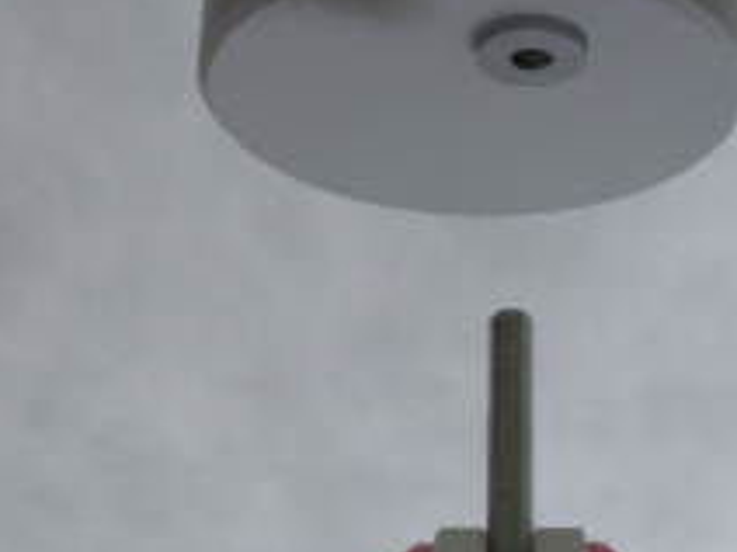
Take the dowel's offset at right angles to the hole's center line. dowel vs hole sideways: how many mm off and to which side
2.6 mm, left
